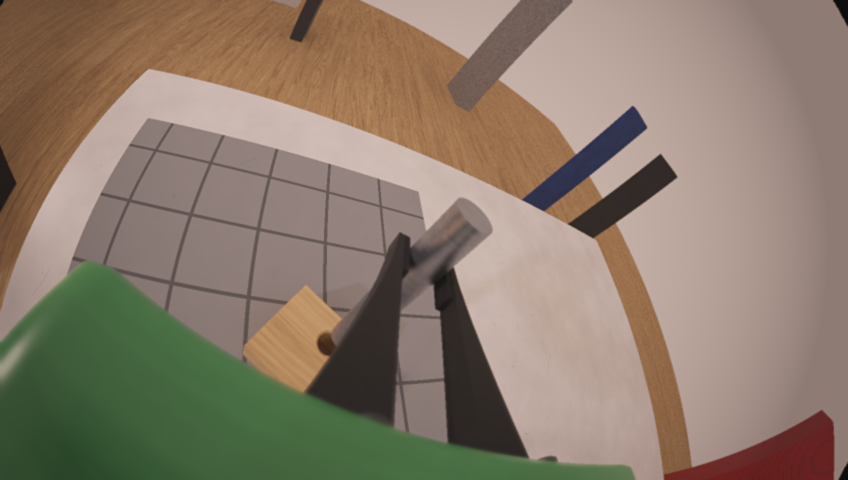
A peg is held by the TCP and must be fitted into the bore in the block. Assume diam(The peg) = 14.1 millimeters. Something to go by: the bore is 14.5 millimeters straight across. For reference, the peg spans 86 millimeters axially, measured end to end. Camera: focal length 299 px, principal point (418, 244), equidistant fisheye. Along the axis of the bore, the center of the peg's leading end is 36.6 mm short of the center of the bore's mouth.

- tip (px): (345, 337)
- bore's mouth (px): (329, 343)
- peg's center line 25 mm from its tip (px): (370, 314)
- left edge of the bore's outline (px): (317, 340)
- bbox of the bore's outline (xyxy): [317, 332, 341, 355]
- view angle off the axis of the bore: 22.7 degrees
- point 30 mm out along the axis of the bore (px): (347, 329)
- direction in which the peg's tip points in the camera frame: [-0.59, 0.60, 0.54]
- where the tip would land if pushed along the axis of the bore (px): (323, 353)
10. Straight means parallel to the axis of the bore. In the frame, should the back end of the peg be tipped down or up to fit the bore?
down
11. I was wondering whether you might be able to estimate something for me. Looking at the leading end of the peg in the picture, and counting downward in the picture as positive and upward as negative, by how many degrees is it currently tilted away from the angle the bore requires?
+8.6°
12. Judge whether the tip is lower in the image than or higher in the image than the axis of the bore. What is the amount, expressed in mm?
6.6 mm lower
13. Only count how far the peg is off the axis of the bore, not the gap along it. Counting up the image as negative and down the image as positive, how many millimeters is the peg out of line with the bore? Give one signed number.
+6.6 mm
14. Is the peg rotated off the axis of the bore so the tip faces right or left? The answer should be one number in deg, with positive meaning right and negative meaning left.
-3.4
